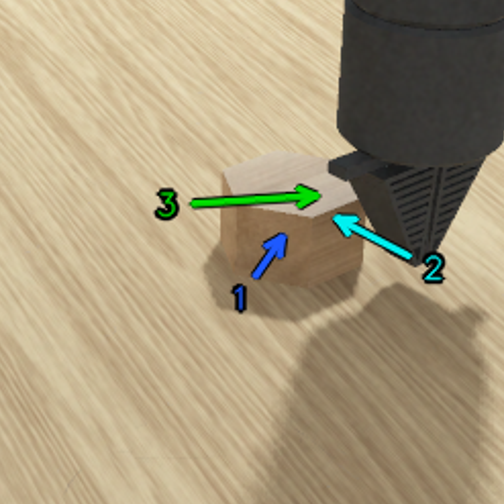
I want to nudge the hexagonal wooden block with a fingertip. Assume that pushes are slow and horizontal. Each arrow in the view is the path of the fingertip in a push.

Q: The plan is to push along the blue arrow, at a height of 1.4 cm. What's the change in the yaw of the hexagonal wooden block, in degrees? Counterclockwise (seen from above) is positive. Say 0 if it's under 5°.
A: 0
